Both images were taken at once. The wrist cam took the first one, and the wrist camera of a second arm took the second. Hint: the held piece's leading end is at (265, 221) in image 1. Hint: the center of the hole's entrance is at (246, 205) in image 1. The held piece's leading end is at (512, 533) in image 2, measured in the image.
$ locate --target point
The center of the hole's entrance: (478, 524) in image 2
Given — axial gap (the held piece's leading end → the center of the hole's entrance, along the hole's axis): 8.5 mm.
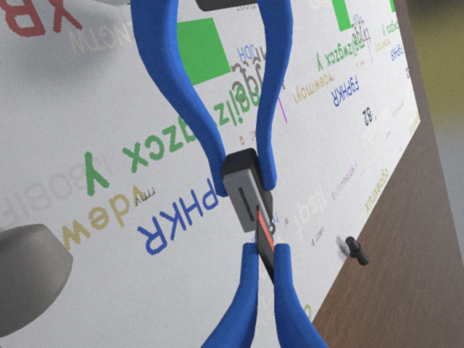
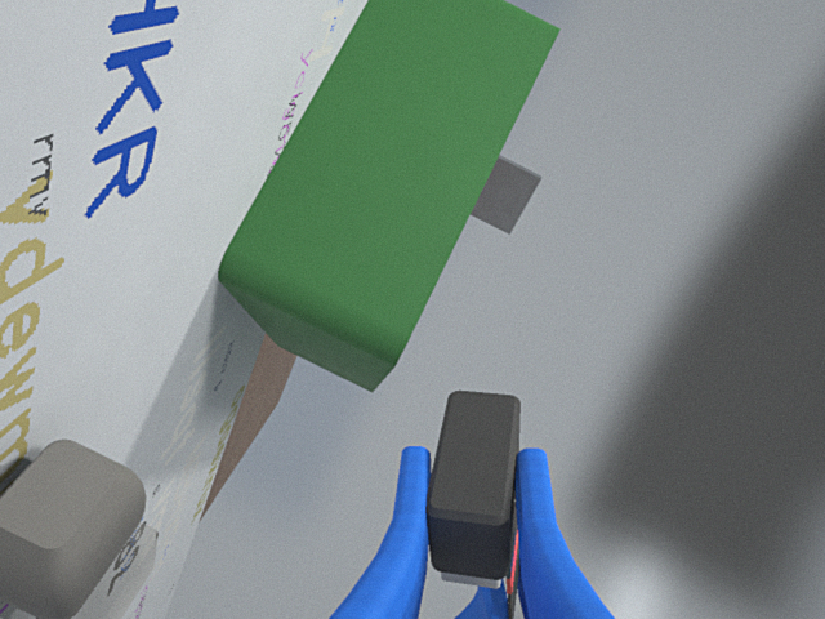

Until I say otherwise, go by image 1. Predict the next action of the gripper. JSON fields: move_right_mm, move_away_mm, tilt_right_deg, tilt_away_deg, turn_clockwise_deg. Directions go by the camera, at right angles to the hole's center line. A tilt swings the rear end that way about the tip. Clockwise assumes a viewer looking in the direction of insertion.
{"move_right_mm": -7.8, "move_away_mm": -1.5, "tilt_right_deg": -2, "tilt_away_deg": 1, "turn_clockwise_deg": 2}
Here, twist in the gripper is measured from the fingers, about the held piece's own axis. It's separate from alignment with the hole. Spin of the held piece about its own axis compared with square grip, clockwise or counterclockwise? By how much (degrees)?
Counterclockwise, 20°
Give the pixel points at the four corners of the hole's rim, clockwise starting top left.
(237, 188), (241, 187), (255, 221), (251, 222)
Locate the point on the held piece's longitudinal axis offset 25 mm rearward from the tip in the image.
(266, 265)
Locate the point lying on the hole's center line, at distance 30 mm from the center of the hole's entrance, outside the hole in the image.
(240, 253)
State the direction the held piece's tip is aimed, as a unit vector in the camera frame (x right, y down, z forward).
[0.07, -0.44, 0.89]
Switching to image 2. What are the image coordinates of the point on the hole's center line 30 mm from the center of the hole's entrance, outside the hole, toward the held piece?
(480, 599)
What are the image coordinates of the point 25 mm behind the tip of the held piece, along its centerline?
(514, 594)
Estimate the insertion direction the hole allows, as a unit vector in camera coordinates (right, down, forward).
[-0.08, -0.78, -0.62]
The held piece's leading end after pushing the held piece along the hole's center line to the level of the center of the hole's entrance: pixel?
(513, 510)
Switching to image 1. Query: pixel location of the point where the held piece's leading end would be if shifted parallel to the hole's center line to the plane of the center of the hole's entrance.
(265, 209)
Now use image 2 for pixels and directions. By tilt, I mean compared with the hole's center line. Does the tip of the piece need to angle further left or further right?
Further right
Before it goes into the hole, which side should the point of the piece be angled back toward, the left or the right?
It should be angled back toward the right.
